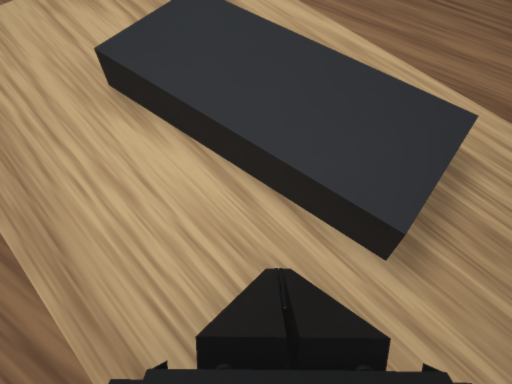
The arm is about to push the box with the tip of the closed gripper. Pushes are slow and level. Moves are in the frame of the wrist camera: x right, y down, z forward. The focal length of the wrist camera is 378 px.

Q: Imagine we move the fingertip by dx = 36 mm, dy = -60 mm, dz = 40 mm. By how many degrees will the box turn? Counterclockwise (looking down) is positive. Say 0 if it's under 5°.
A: 14
